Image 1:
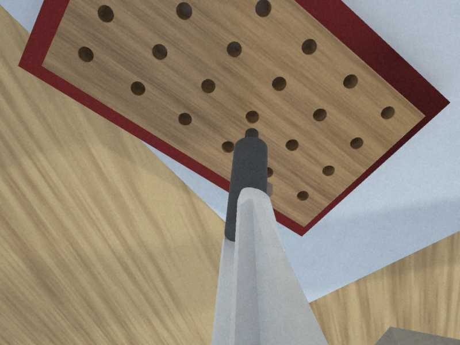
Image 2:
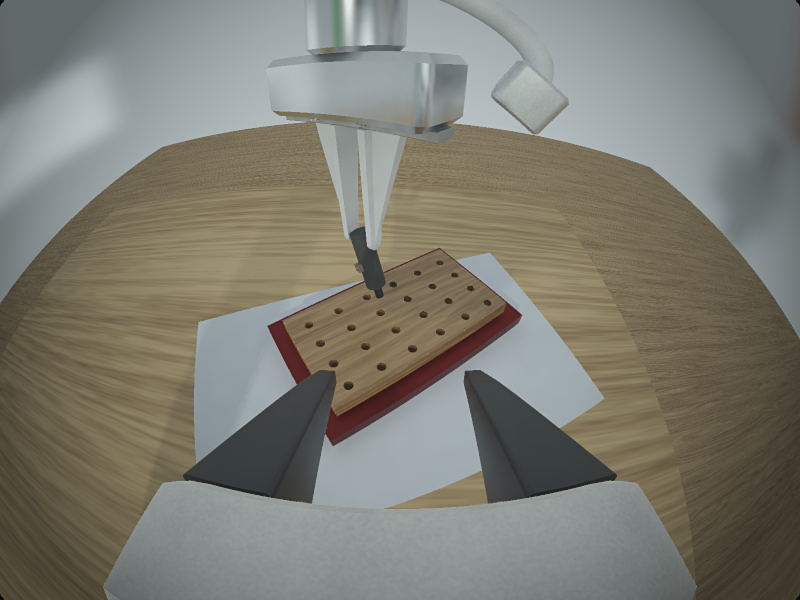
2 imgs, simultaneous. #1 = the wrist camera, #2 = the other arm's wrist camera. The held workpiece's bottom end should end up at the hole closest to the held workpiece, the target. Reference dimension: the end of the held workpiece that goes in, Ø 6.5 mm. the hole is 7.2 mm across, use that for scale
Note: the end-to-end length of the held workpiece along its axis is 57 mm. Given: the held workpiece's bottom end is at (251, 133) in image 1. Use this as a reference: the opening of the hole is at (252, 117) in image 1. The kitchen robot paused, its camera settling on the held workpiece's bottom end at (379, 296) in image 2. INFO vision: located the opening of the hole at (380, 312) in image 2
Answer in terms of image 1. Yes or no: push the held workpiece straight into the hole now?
No. Swing the held workpiece's tail end 7.9° right and 15.4° towards the camera, pivoting on its tip. Shift the held workpiece 1.3 mm right and 0.5 mm towards the camera. Then slide it straight in.
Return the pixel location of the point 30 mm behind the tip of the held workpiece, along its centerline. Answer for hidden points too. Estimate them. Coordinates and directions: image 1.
(248, 179)
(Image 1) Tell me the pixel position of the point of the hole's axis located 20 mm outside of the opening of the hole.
(254, 133)
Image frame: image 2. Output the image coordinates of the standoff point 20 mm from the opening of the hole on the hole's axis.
(380, 295)
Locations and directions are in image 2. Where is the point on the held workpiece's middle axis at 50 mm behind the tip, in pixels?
(362, 239)
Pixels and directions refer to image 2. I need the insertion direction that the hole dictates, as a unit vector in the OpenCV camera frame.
[-0.03, 0.69, 0.72]
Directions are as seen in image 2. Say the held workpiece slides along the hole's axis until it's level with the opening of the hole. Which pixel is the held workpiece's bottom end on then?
(380, 311)
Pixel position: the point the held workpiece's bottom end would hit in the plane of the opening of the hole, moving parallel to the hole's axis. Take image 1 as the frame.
(249, 118)
